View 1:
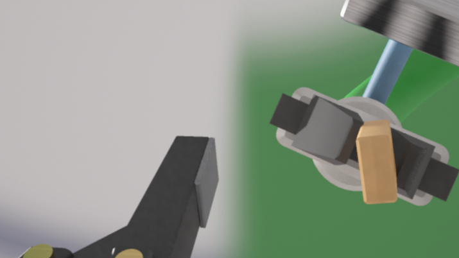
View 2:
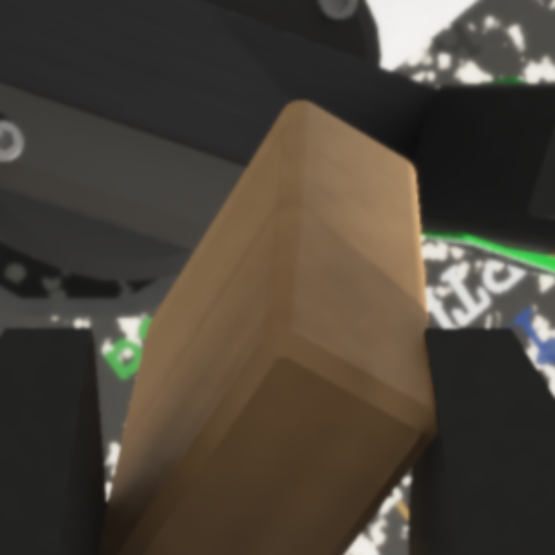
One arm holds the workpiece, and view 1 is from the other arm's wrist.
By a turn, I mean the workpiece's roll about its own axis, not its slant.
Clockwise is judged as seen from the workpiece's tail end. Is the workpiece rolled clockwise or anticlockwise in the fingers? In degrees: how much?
Clockwise, 31 degrees
